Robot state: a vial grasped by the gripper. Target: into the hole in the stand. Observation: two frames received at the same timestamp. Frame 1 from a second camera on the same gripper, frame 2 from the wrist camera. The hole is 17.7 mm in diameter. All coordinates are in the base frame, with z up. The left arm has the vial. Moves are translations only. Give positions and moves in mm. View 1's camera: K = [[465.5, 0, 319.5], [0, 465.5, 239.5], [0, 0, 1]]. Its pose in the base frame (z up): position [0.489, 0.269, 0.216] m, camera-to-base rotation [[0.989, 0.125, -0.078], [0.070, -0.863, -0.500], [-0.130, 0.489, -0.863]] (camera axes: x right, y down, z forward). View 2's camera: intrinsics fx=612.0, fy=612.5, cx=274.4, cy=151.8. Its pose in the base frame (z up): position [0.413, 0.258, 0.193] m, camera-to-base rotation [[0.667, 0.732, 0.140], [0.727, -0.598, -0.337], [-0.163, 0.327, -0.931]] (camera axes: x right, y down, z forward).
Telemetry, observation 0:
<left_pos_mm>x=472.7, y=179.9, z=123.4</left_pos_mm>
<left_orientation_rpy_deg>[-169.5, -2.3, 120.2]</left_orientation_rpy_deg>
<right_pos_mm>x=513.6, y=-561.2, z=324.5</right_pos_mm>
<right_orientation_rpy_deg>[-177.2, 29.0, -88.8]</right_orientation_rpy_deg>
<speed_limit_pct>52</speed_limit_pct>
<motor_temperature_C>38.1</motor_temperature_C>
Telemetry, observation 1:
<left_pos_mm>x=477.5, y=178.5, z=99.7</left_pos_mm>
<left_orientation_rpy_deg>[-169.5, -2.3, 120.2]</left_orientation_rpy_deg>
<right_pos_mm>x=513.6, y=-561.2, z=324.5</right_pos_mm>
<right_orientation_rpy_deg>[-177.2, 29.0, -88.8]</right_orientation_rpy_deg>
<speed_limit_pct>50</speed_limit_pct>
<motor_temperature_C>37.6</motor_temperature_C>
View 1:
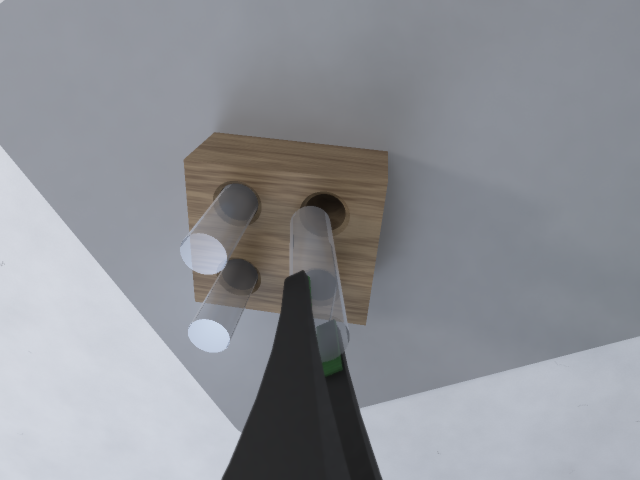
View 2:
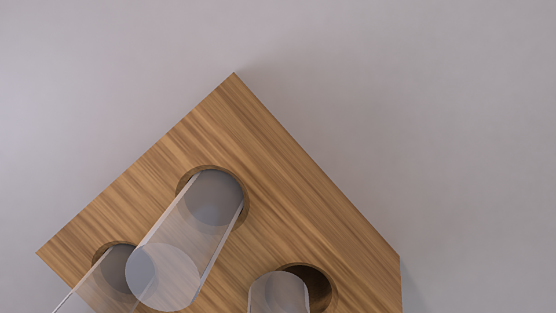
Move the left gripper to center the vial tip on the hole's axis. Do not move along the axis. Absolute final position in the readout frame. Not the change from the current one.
x=483.0, y=182.0, z=99.7

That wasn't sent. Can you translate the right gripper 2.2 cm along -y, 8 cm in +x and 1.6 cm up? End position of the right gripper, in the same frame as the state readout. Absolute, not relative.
x=593.6, y=-583.2, z=340.5
